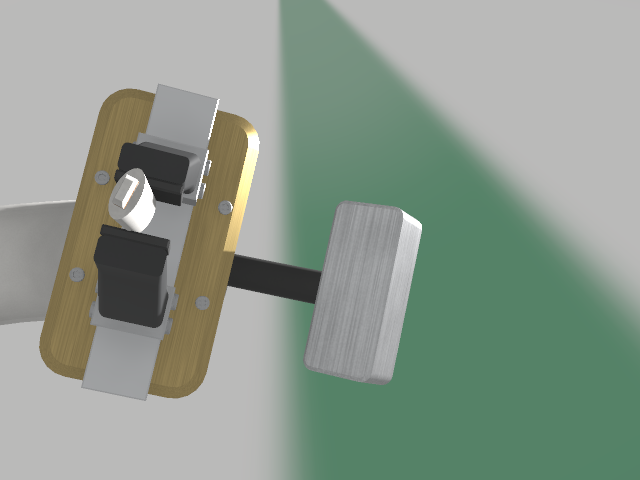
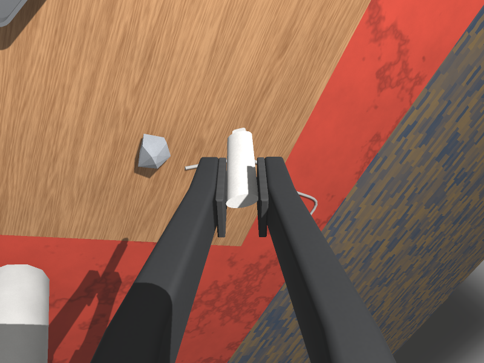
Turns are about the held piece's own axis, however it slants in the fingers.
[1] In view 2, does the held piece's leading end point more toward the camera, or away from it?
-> Away

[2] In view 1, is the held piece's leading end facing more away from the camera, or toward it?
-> Toward

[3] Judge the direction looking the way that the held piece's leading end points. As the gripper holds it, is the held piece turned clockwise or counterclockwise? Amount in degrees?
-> 14° counterclockwise

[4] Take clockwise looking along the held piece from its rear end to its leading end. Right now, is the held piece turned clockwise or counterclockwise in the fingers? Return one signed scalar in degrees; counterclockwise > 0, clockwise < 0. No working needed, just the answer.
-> 14
